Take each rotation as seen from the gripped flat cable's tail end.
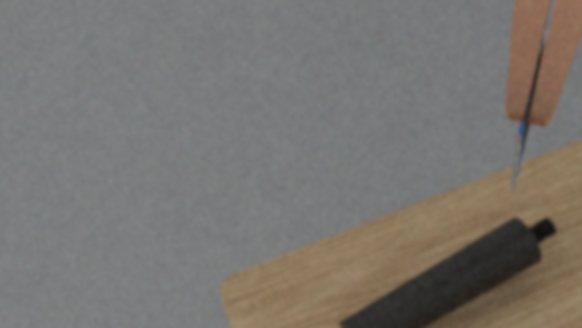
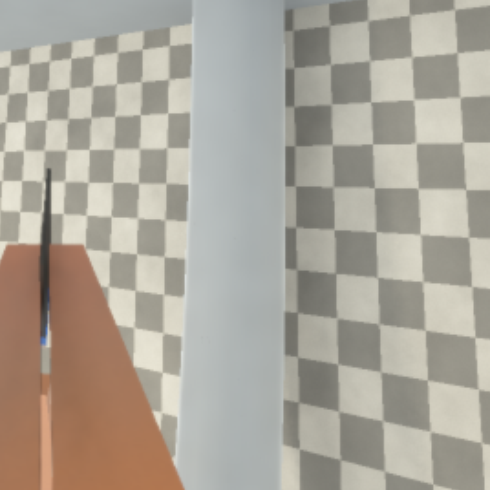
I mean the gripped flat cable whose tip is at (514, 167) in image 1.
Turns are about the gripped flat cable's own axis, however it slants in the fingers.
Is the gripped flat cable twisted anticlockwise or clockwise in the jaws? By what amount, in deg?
clockwise, 5°
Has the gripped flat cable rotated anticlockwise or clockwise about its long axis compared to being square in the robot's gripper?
clockwise
